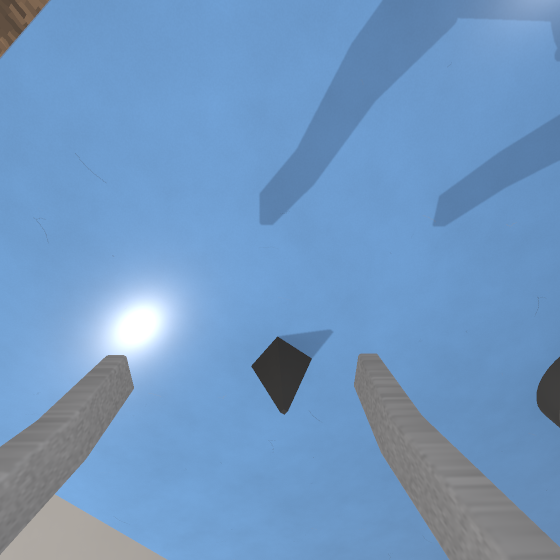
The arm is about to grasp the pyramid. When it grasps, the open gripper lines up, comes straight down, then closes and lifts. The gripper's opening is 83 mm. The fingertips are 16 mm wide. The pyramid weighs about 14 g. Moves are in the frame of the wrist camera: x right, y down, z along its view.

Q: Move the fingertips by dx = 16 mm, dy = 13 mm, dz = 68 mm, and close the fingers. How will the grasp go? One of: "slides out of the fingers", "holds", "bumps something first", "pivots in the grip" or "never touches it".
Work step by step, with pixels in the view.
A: Open fingertips: (218, 354) and (348, 353)
Their height above the table: 14 mm
Way in: clear.
The fingers overlap it by 10 mm from their tips.
They meet a corner or a slope.
That's too steep for friction to hold.
Answer: slides out of the fingers

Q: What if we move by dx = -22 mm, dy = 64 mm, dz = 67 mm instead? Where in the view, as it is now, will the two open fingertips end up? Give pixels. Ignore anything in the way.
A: (158, 435) and (289, 433)

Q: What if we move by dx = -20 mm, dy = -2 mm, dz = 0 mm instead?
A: (76, 366) and (303, 364)
